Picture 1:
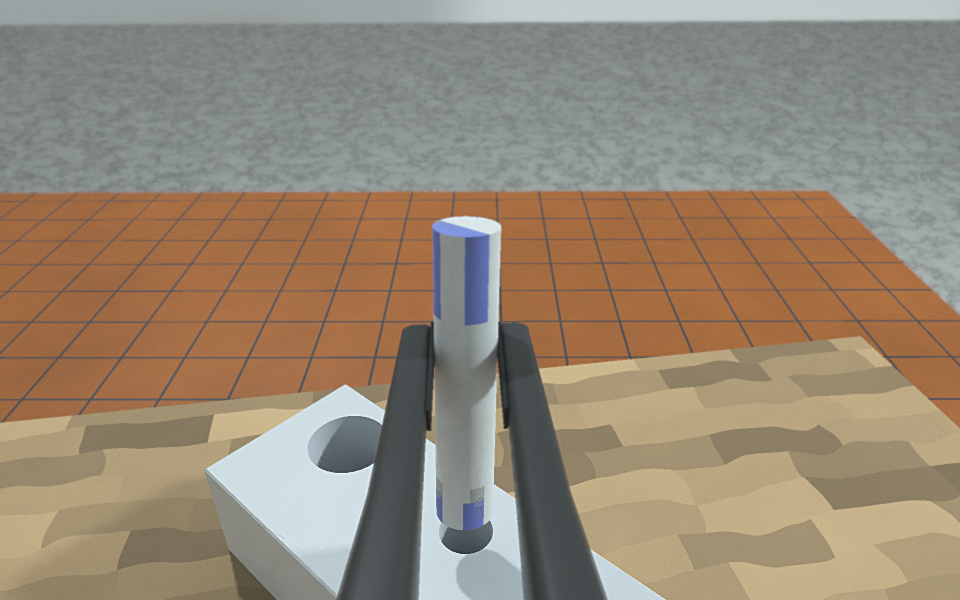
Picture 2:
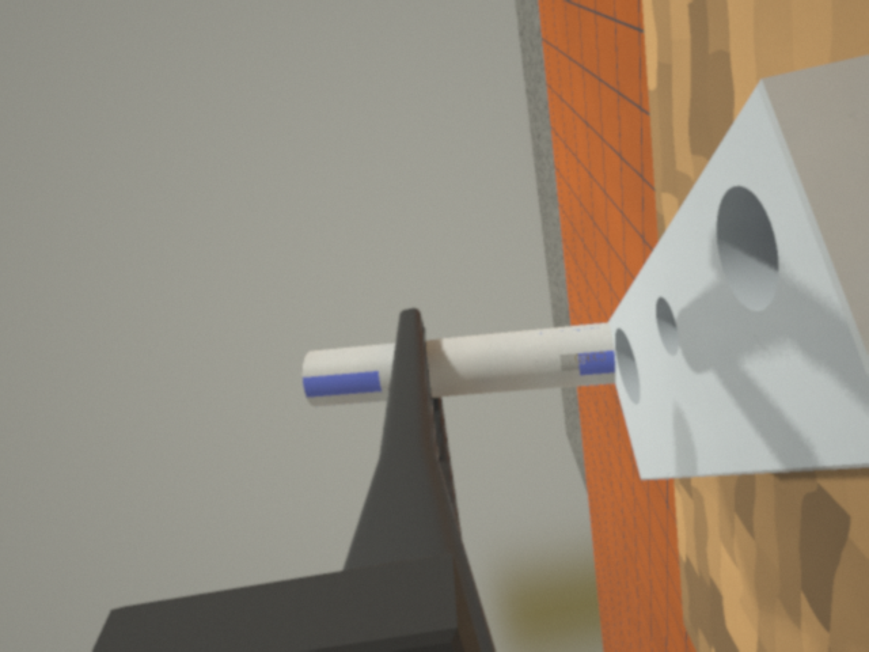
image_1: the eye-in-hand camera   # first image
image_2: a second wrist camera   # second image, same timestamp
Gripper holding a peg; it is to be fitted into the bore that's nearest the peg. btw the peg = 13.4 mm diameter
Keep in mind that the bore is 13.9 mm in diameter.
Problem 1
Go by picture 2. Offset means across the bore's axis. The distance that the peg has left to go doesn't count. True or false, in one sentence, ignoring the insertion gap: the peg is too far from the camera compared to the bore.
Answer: False, it is not too far from the camera.
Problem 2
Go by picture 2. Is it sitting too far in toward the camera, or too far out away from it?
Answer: Too far in toward the camera
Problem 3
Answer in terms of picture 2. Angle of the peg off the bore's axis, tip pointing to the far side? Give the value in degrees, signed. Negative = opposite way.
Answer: -7
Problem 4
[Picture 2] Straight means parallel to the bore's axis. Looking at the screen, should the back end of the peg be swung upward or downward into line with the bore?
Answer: downward
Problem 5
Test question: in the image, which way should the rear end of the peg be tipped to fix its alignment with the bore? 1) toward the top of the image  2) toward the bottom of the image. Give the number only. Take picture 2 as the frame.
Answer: 2
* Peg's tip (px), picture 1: [464, 510]
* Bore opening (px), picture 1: [465, 530]
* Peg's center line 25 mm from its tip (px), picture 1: [465, 420]
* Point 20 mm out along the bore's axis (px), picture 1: [464, 475]
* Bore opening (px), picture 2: [666, 326]
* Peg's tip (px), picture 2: [611, 353]
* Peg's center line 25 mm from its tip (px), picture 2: [498, 362]
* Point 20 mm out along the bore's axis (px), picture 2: [579, 344]
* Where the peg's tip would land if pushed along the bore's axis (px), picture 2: [676, 340]
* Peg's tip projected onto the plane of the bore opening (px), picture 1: [465, 549]
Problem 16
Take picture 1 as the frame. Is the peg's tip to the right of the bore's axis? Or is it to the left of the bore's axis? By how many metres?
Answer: 0.0002 m left
